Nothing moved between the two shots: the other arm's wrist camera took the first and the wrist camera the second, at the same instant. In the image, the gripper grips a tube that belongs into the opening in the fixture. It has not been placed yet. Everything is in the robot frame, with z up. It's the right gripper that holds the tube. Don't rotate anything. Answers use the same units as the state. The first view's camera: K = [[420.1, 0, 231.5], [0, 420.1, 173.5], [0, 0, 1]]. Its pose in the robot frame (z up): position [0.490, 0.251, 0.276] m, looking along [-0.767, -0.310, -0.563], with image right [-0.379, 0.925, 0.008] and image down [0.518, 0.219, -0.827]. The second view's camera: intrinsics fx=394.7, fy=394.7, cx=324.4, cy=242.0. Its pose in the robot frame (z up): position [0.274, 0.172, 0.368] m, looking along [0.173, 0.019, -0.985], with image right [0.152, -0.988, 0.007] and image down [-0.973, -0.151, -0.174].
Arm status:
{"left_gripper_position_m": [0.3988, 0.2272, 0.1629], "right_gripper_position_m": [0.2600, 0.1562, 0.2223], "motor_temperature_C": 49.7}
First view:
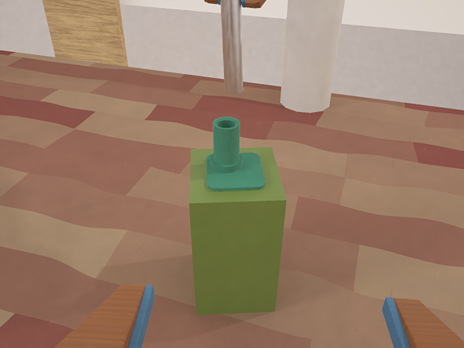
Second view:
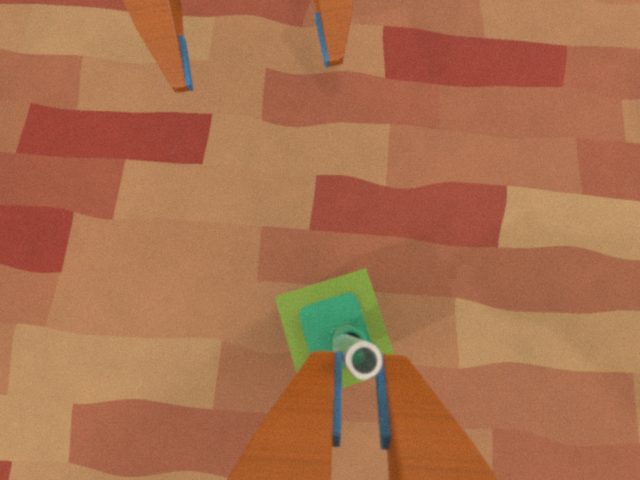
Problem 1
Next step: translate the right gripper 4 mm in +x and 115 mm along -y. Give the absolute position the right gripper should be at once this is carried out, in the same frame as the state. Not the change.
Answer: [0.2640, 0.0412, 0.2223]

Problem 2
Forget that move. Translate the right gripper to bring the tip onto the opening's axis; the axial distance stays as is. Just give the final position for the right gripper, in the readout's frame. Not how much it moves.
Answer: [0.2604, 0.1512, 0.2223]

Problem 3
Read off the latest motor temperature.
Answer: 49.7 C
